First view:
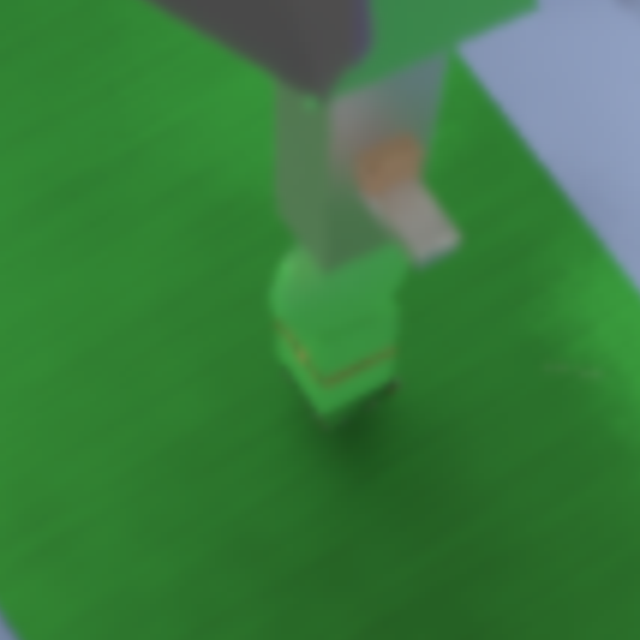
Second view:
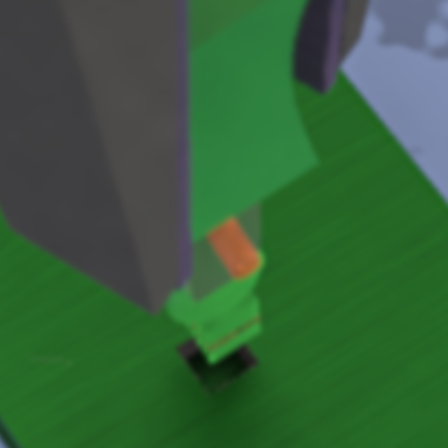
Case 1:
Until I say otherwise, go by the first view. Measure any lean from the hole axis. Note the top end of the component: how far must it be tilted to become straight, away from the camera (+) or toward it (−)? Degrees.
-9.9°

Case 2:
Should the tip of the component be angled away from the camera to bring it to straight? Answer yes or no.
yes

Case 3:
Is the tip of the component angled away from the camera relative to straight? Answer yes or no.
no

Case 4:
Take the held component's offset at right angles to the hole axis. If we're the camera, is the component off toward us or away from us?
toward us

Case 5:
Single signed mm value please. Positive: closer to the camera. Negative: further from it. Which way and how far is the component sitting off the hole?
1.2

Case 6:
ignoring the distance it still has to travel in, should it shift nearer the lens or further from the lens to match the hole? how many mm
further from the lens, 1.2 mm

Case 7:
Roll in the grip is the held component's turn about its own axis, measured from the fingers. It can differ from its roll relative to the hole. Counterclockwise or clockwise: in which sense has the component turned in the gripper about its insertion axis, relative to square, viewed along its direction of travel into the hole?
Clockwise

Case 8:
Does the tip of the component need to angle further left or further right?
Further right
